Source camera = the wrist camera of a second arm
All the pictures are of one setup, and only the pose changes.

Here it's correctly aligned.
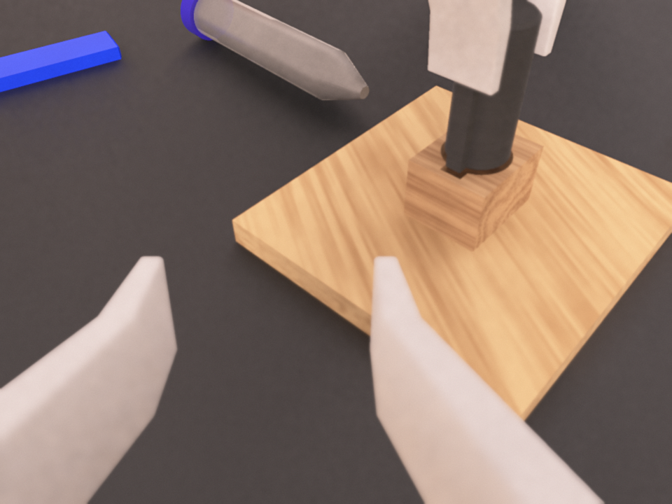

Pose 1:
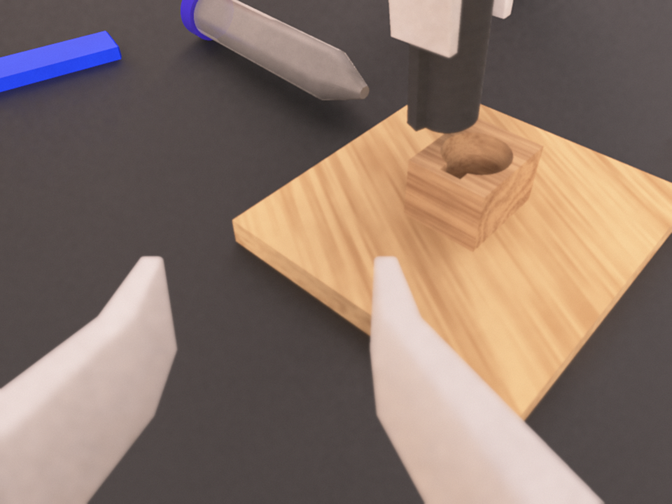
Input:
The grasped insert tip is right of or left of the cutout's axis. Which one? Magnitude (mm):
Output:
11.9 mm left
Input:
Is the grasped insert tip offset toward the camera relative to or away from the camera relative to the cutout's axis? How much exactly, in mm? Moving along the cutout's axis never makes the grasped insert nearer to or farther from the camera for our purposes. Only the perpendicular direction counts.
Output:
11.2 mm away
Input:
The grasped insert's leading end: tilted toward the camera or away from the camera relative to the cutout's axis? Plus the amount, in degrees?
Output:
3° away
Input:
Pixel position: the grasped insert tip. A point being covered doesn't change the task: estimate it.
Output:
[446, 117]

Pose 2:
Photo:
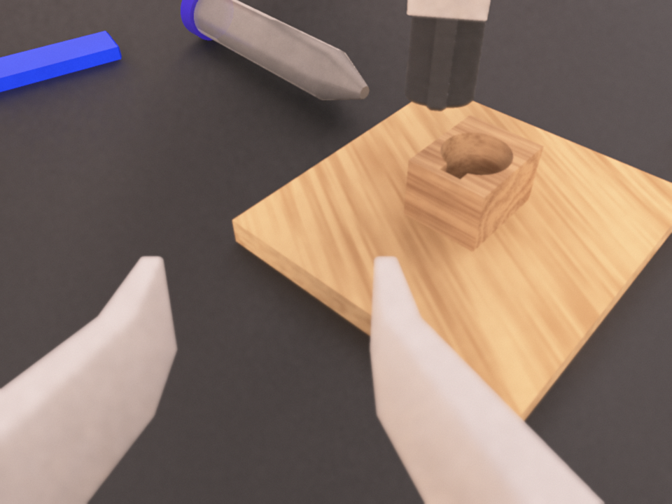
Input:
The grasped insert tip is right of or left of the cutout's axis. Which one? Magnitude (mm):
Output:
14.6 mm left
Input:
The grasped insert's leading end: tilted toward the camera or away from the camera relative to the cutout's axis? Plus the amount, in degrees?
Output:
16° toward
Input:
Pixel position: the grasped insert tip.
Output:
[438, 99]

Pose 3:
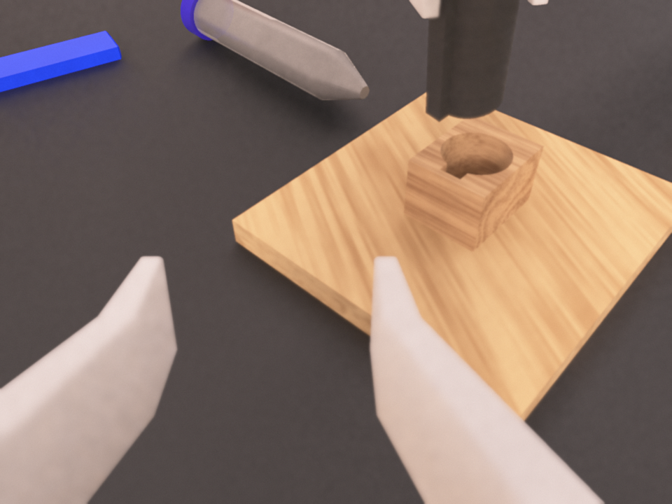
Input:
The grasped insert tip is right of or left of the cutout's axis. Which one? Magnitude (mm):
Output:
6.1 mm left
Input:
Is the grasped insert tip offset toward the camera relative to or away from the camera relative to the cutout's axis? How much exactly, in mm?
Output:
7.2 mm toward
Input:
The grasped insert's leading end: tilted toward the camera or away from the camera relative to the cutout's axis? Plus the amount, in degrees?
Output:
11° away
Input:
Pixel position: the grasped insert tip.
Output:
[466, 96]
